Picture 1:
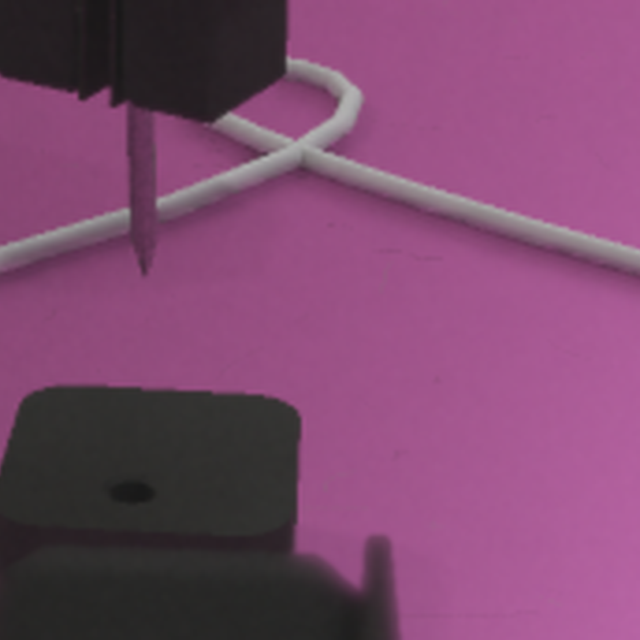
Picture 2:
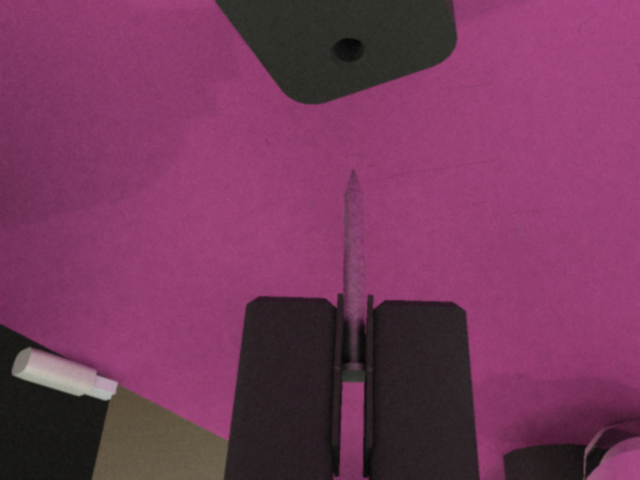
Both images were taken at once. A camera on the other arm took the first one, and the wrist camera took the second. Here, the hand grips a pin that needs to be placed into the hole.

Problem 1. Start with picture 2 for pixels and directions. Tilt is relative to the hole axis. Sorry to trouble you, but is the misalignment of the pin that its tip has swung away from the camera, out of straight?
No
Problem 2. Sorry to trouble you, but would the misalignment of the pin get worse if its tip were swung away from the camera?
No
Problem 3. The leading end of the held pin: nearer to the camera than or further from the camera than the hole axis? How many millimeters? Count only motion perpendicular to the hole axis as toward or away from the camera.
nearer, 0.5 mm
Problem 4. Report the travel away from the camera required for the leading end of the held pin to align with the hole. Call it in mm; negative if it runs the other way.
+0.5
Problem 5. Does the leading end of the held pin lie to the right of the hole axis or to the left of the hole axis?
right
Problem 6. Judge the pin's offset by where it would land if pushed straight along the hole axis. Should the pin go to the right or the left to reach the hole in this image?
The left
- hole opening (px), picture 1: [132, 488]
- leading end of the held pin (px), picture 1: [145, 275]
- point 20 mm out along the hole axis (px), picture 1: [133, 348]
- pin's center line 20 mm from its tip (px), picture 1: [140, 130]
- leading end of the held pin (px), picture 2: [353, 170]
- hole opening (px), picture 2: [349, 52]
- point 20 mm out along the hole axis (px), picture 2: [347, 128]
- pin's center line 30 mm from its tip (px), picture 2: [353, 340]
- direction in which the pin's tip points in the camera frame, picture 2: [0.02, -0.89, 0.45]
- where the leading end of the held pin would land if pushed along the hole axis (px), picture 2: [355, 50]
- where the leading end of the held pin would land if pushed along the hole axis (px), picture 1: [142, 489]
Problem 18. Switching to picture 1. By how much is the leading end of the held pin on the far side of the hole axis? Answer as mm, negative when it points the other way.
-0.2
